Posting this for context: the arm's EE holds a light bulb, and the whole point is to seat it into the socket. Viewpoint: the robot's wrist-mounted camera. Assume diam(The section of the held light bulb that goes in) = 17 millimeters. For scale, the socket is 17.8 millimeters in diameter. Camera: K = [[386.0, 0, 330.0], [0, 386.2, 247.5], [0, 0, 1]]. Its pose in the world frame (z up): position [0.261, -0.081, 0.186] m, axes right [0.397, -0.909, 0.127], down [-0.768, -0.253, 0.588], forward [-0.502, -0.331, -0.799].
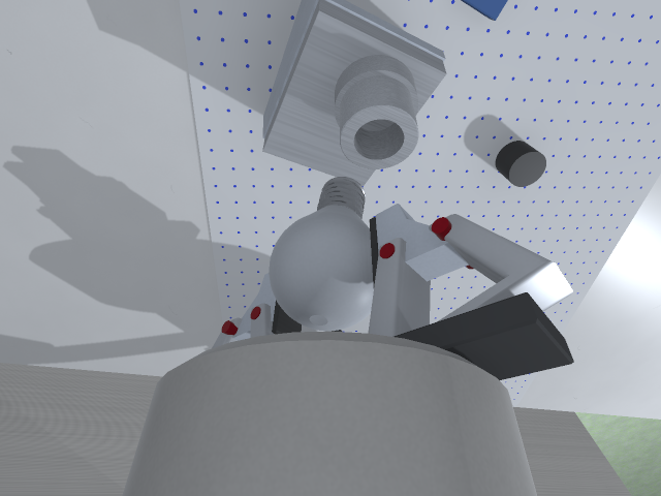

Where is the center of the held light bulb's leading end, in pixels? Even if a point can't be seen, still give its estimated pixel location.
(343, 193)

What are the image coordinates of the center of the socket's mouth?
(378, 140)

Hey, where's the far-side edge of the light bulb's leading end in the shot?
(344, 208)

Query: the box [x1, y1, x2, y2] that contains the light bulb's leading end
[323, 176, 363, 208]

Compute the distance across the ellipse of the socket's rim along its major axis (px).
51 px

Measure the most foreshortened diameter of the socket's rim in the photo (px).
40 px

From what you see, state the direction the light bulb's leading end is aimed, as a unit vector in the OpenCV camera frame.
[0.15, -0.72, 0.68]

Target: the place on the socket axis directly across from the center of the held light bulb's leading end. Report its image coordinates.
(380, 157)

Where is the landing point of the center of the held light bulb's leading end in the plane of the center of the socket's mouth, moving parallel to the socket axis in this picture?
(343, 177)

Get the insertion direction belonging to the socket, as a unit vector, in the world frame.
[0.33, 0.00, -0.94]

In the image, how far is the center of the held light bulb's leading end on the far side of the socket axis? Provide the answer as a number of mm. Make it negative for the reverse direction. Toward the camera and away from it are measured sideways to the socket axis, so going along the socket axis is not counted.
17

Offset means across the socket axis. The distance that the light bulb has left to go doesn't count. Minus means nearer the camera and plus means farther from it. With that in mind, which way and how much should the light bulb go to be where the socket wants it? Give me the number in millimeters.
-17 mm

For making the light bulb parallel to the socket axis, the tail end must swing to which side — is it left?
no

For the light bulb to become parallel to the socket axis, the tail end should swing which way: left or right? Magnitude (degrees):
right, 7.0 degrees

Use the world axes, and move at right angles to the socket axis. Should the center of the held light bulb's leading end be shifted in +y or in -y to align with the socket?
-y

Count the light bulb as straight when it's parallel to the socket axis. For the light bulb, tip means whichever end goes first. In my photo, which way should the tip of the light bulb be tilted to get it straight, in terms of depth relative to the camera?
Toward the camera

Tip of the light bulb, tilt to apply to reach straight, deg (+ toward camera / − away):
8.0°

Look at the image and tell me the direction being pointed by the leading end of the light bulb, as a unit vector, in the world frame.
[0.27, -0.17, -0.95]
